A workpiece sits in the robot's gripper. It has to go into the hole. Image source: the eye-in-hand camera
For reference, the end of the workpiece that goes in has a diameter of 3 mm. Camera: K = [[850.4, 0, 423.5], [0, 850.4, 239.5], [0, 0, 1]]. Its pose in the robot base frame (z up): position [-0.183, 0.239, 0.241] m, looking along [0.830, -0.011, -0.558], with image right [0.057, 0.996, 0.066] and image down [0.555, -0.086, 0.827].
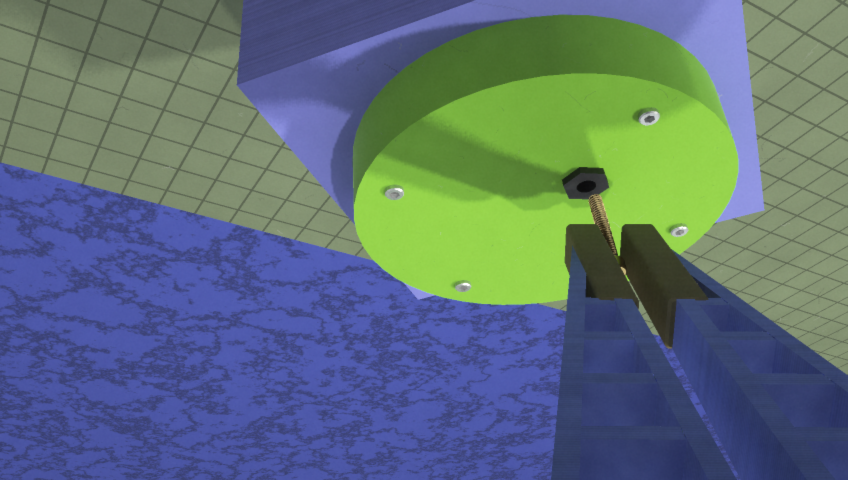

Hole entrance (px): [586, 186]
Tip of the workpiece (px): [594, 198]
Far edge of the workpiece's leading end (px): [596, 203]
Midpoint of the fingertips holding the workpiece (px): [608, 244]
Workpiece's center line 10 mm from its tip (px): [603, 230]
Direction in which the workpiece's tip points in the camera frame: [-0.04, -0.69, 0.72]
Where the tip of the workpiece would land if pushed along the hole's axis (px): [593, 192]
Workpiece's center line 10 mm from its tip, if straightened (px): [603, 237]
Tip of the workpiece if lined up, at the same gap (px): [587, 192]
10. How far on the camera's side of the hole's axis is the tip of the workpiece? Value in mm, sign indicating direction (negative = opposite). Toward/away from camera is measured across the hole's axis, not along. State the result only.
-3
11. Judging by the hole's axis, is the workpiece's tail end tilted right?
Yes
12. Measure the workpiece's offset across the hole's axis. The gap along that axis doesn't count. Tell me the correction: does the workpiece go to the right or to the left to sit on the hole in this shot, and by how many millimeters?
To the left, 1 millimeter
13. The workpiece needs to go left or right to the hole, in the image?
Left
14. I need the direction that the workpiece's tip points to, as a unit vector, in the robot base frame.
[0.21, 0.01, -0.98]
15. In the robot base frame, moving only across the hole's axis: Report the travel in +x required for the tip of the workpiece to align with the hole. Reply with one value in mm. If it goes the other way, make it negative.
-3
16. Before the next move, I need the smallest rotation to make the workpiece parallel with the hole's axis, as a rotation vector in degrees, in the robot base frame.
[-1, 12, 0]
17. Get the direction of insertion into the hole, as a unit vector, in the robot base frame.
[0.00, 0.00, -1.00]
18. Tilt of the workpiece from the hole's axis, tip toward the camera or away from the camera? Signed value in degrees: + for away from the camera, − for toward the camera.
12
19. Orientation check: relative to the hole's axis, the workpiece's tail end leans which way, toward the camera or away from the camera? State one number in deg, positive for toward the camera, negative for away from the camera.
12
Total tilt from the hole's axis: 12 deg
